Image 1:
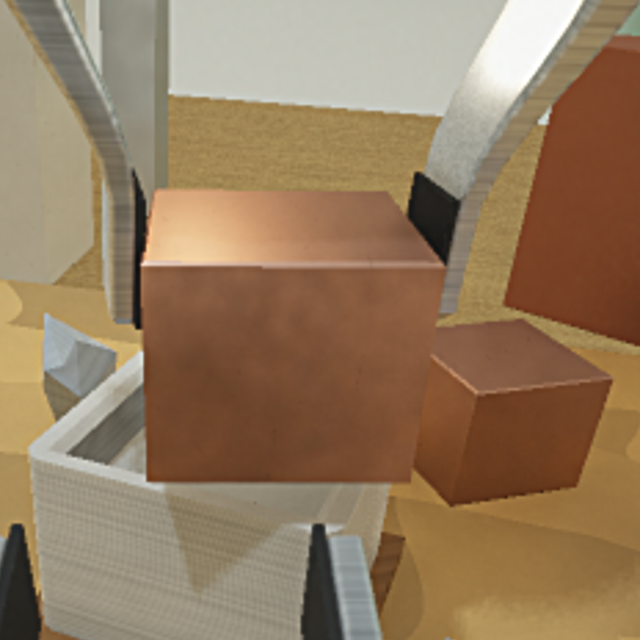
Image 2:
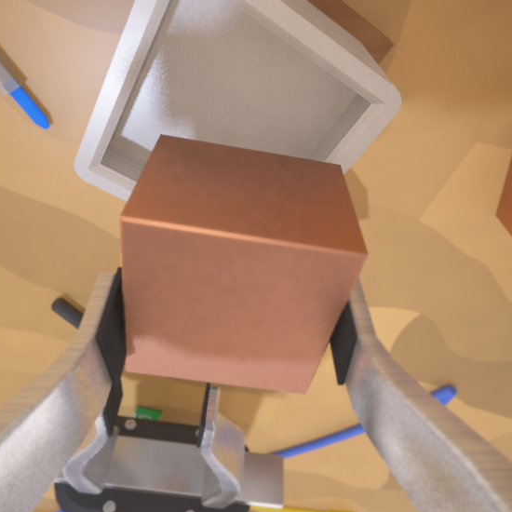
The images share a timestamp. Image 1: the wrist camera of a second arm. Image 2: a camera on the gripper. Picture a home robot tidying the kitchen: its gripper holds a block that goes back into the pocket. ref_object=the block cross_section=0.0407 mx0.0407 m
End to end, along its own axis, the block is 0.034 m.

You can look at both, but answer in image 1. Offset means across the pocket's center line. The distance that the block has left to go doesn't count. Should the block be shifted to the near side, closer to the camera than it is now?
No
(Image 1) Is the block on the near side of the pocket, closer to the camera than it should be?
Yes
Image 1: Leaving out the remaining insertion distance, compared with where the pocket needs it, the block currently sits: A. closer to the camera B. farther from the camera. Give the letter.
A
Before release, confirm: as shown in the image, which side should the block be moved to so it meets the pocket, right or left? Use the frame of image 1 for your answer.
Left
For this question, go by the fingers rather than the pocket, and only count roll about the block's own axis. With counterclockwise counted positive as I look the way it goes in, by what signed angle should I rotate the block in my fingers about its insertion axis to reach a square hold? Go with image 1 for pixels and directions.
9°
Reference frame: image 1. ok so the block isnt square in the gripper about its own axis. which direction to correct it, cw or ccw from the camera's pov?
ccw
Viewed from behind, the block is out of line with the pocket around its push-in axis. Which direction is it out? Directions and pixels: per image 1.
Counterclockwise
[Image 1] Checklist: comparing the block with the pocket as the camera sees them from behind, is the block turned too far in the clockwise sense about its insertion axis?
No
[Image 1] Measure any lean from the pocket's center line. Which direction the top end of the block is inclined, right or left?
It is inclined to the left.
